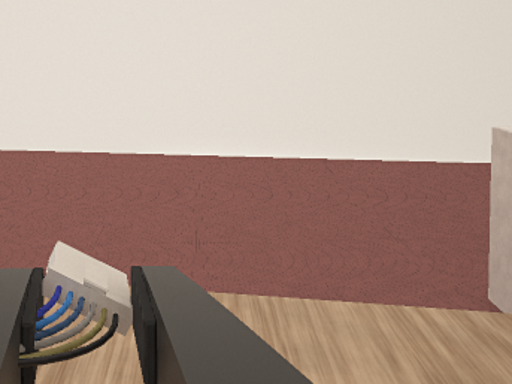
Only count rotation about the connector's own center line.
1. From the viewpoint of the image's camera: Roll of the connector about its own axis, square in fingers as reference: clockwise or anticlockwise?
clockwise
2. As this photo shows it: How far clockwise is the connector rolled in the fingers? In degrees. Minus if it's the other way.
27
